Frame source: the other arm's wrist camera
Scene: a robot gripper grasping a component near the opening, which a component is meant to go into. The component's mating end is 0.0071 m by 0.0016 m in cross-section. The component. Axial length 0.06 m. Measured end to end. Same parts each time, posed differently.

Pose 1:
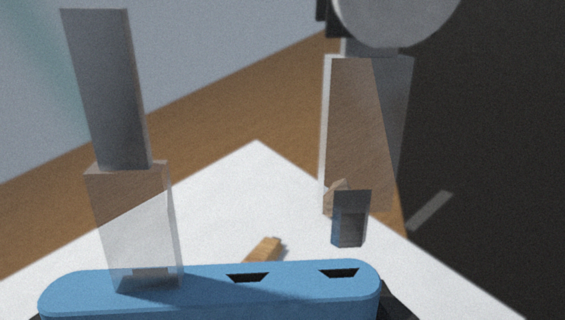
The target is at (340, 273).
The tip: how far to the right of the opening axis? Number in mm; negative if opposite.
1.1

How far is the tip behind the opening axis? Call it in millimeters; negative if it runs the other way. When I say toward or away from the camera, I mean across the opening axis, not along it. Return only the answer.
-2.7

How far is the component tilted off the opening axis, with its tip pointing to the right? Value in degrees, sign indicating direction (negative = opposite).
1

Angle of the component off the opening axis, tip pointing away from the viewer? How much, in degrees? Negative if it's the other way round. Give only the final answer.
-3
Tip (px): (348, 245)
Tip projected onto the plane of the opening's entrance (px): (344, 283)
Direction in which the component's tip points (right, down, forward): [-0.01, 0.92, 0.39]

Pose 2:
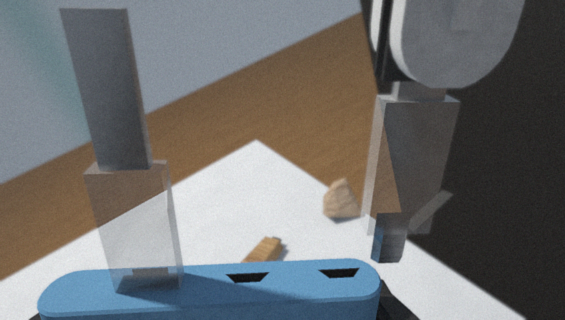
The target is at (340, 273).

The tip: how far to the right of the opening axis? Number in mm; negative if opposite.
9.2

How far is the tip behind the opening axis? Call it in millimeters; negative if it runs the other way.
3.9

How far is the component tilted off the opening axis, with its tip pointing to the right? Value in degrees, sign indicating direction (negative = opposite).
0

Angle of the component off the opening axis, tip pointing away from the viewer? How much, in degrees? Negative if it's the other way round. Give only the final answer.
0
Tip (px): (387, 260)
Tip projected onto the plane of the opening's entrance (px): (385, 270)
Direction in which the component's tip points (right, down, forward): [-0.01, 0.90, 0.43]

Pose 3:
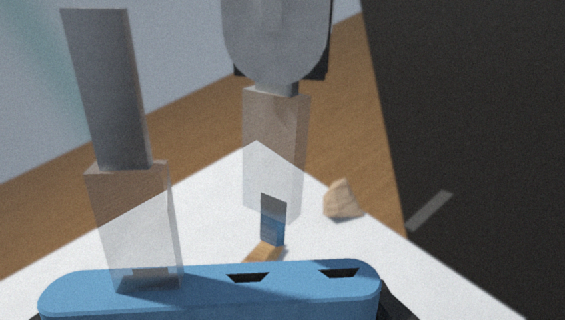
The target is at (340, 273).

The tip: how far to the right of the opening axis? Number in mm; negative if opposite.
-15.9

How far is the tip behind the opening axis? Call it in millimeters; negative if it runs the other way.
6.7

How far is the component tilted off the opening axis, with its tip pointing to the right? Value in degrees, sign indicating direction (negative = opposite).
-2

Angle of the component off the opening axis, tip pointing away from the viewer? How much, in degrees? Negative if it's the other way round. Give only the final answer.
0
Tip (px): (269, 241)
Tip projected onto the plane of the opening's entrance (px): (269, 247)
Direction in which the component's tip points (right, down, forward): [-0.05, 0.90, 0.43]

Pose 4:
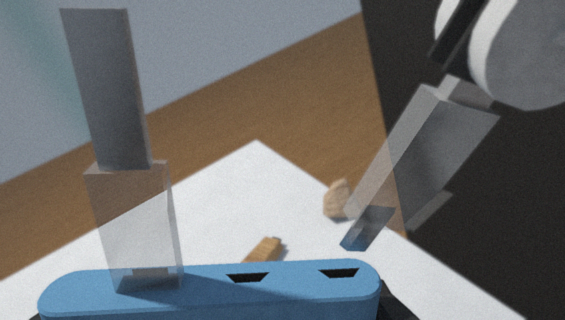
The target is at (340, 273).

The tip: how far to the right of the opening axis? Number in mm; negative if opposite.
2.3

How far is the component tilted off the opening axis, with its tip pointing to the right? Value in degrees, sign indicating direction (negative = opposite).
-21

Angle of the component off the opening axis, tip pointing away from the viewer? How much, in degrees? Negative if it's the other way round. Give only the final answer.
4
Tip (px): (354, 248)
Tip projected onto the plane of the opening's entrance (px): (351, 273)
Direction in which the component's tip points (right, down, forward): [-0.34, 0.77, 0.54]

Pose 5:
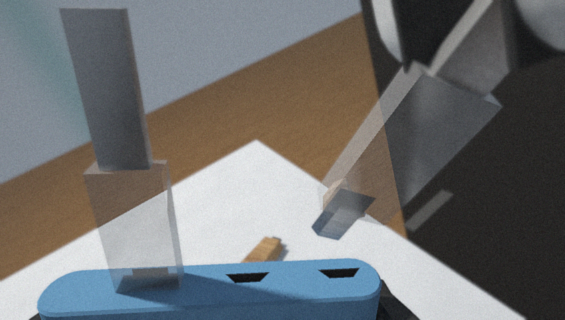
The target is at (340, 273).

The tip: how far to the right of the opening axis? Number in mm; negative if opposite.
-3.2

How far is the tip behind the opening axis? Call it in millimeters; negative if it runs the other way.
-3.6

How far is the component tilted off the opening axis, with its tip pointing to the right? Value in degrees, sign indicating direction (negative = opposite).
-25

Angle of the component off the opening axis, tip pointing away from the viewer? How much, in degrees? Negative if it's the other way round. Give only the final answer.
11
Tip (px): (327, 235)
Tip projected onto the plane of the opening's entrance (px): (323, 283)
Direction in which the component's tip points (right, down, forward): [-0.38, 0.69, 0.62]

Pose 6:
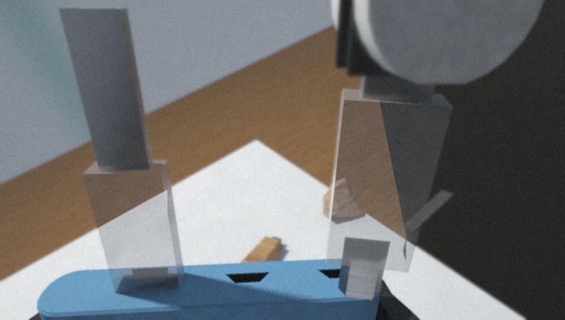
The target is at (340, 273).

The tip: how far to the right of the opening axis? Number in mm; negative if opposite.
3.9

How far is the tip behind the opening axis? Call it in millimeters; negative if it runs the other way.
-11.5

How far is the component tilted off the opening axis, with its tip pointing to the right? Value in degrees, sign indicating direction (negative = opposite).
-1

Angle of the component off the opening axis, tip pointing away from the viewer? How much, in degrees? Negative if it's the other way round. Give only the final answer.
2
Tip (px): (358, 294)
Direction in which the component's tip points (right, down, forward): [-0.02, 0.88, 0.47]

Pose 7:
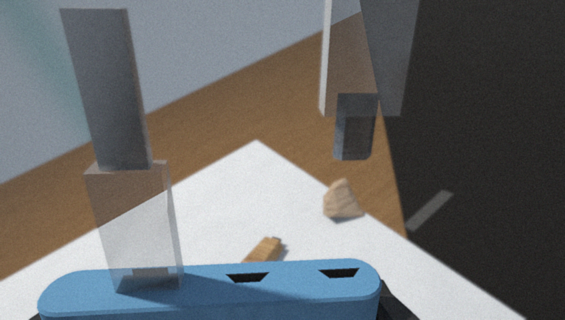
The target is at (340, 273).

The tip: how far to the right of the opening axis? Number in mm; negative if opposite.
0.0

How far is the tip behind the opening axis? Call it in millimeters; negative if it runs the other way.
0.0

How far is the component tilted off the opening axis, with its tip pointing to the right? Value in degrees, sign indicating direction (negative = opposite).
0

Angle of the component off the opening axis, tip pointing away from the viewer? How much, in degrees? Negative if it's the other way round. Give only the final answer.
0
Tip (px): (352, 158)
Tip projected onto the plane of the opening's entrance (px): (340, 273)
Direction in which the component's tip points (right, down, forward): [-0.01, 0.90, 0.43]

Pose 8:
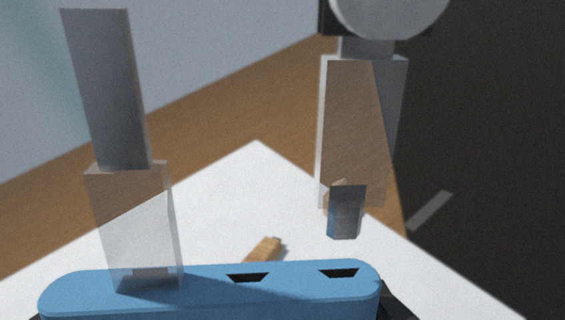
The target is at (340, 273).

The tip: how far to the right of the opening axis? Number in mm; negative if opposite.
0.0

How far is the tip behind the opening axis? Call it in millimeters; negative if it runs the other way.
0.0

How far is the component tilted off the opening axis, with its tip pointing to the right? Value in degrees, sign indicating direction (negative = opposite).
0

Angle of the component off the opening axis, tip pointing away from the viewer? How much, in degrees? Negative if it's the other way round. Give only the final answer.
0
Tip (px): (343, 237)
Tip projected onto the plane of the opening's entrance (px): (339, 273)
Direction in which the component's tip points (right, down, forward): [-0.01, 0.90, 0.44]
